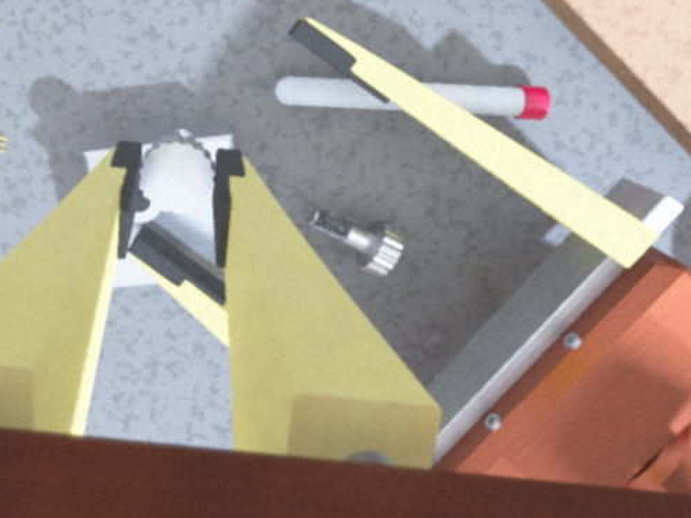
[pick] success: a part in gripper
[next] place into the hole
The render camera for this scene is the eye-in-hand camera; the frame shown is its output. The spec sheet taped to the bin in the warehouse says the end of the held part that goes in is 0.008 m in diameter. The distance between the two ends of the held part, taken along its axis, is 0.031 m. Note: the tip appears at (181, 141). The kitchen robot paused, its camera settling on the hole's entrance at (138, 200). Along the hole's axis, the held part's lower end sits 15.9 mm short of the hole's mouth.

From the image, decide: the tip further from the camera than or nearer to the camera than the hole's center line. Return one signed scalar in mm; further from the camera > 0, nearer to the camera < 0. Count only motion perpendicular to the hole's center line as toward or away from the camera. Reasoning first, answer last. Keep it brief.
Tip at (181, 141), hole at (138, 200)
Gap along the axis ≈ 15.9 mm
Pushed straight in, it lands at (182, 125)
Its miss has a component of 80.5 px nearer to the camera
Scale that way ≈ 2.89 px/mm
Offset = 80.5 / 2.89 = 27.9 mm
Answer: -27.9
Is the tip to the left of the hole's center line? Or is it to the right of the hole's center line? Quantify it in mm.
Right, 10.9 mm
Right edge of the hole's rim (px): (151, 202)
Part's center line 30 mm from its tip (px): (176, 176)
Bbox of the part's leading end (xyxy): [169, 129, 194, 153]
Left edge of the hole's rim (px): (125, 198)
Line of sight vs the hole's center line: 24°
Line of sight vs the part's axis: 17°
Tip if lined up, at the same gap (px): (134, 221)
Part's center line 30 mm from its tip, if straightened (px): (179, 179)
